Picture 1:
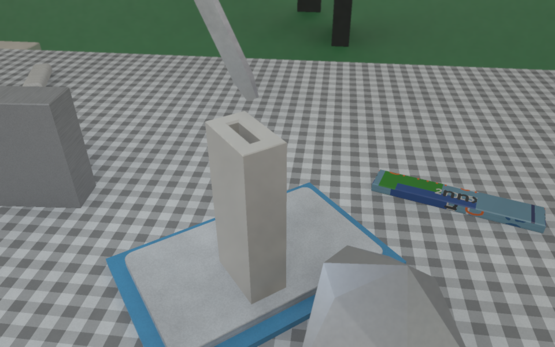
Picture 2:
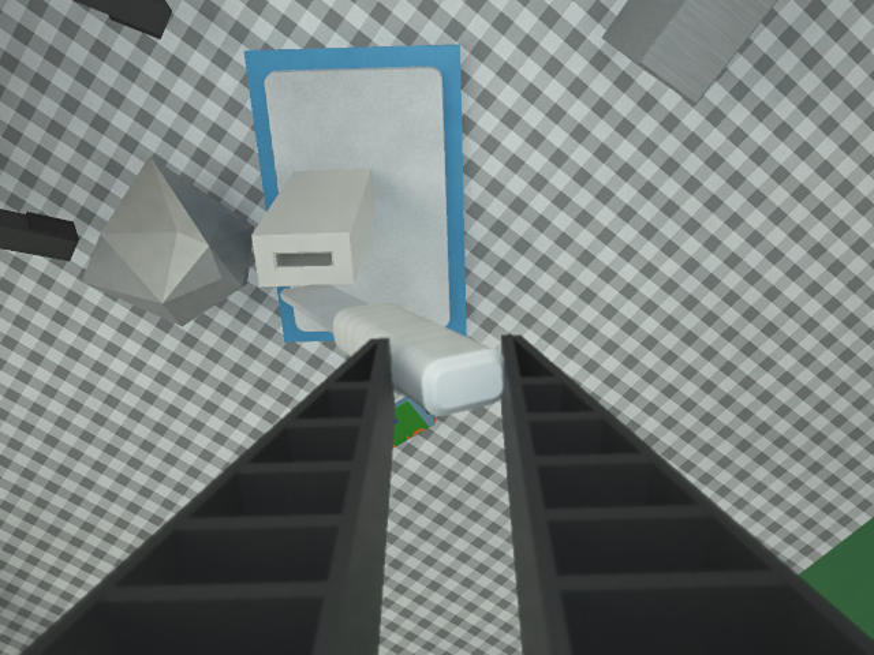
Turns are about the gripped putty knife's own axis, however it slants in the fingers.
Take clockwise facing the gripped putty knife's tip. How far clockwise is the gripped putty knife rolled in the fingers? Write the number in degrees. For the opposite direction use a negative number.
3

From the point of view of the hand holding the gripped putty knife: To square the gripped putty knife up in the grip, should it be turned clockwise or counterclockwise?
clockwise
